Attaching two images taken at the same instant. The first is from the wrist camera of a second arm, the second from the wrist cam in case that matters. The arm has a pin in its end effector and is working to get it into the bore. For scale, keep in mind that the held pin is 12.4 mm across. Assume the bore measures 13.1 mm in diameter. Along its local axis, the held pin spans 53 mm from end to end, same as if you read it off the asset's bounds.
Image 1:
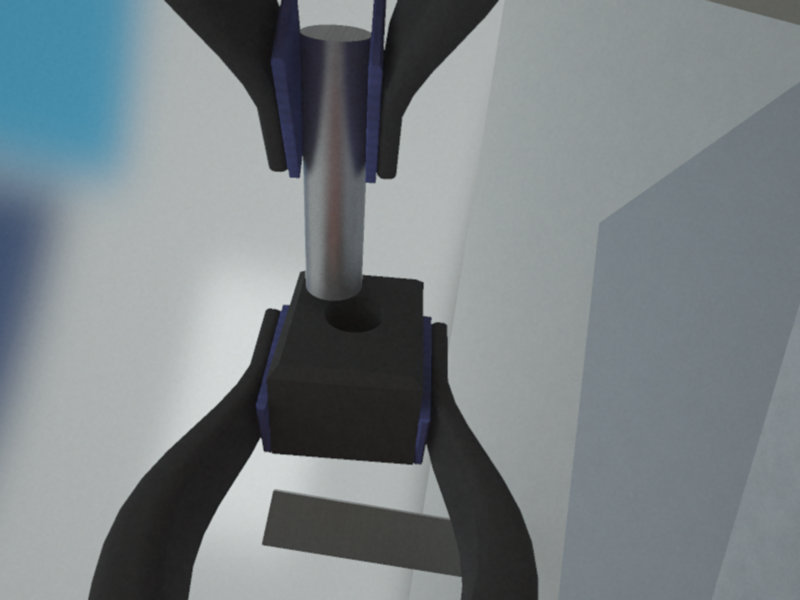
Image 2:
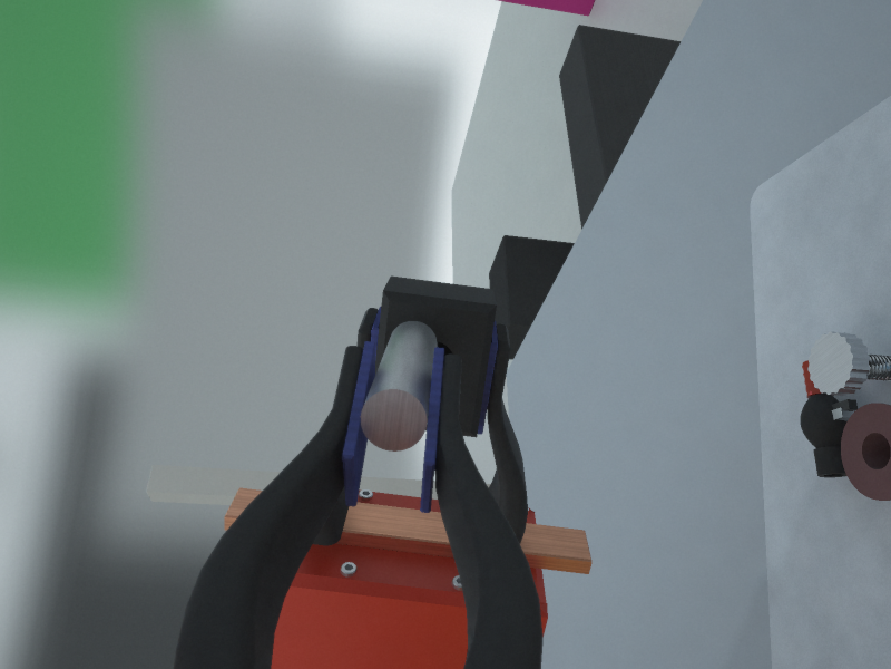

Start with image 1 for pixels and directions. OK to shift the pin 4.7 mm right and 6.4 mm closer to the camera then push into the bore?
Yes. It's already straight, so go ahead.
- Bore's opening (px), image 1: (354,313)
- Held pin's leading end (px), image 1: (334,284)
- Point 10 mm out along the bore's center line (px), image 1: (356,275)
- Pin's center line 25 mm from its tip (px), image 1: (335,180)
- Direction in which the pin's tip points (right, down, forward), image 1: [-0.07, 0.81, 0.58]
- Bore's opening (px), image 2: (431,364)
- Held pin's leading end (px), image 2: (413,343)
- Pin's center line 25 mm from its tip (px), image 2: (405,374)
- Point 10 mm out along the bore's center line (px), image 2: (429,375)
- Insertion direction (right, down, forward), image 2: [0.02, -0.26, 0.97]
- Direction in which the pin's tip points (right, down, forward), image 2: [0.02, -0.26, 0.97]
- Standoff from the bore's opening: 3.3 mm
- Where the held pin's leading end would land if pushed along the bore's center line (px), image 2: (414,340)
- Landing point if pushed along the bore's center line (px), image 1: (333,296)
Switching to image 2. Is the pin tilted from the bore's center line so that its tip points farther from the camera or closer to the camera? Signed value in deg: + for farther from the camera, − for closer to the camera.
0
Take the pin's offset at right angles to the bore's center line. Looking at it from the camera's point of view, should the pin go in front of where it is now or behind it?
behind
